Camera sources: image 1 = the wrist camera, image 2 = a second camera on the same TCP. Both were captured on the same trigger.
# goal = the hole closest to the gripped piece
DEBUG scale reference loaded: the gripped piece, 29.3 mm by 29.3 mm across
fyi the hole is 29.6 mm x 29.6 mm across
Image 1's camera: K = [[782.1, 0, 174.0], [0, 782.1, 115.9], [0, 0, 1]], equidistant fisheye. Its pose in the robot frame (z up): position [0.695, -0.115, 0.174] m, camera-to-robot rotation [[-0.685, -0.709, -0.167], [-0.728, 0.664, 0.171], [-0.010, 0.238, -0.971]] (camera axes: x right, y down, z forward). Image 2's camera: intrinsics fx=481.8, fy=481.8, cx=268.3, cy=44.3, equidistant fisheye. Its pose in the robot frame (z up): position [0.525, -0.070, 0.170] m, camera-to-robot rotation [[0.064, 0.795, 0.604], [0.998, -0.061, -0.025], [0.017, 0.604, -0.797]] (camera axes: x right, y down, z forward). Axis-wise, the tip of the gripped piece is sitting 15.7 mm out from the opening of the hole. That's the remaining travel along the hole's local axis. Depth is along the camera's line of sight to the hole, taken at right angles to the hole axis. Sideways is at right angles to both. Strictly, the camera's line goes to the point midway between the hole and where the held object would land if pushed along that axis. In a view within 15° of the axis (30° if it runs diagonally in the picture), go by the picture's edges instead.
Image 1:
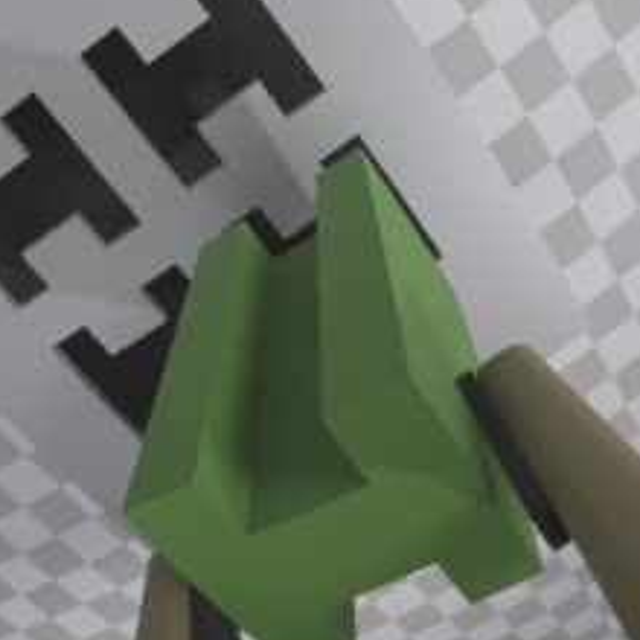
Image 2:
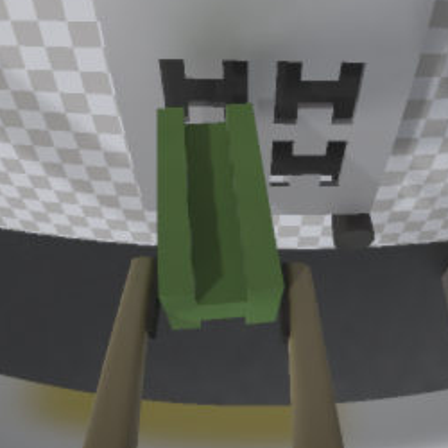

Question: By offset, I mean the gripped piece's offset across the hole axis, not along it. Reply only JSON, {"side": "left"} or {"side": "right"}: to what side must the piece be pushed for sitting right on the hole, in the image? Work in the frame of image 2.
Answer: {"side": "left"}

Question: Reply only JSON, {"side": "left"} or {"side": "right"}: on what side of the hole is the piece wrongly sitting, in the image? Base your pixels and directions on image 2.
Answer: {"side": "right"}

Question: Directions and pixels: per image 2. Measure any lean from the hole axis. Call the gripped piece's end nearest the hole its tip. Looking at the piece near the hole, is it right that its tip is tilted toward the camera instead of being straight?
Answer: Yes

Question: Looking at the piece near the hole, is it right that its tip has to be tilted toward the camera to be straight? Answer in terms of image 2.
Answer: No

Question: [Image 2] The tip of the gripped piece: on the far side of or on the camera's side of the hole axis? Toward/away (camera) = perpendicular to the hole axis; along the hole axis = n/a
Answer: far side
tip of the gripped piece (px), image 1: (330, 270)
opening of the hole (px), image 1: (335, 246)
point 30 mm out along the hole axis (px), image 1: (372, 328)
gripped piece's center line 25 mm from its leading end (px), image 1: (335, 356)
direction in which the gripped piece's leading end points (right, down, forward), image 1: [0.15, -0.26, 0.95]
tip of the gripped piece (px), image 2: (206, 135)
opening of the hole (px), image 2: (205, 93)
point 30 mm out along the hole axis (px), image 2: (197, 160)
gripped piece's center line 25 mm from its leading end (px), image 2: (211, 201)
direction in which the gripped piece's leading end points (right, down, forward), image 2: [-0.15, -0.65, 0.75]
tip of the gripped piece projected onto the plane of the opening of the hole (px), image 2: (209, 102)
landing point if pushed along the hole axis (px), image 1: (314, 232)

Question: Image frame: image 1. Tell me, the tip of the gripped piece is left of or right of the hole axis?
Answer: left

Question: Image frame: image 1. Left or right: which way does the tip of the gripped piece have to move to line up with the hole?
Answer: right
